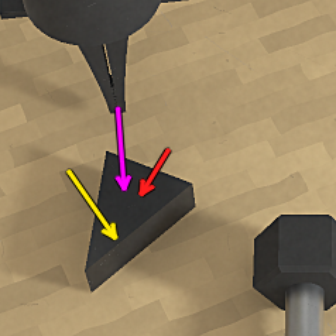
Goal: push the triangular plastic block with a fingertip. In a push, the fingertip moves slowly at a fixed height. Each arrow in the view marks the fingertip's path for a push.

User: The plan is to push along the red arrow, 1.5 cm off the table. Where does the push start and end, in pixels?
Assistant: From [168, 150] to [141, 193]

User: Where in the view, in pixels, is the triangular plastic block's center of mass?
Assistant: [131, 212]

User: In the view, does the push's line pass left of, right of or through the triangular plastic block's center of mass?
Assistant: Through it

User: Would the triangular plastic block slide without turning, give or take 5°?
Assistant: Yes
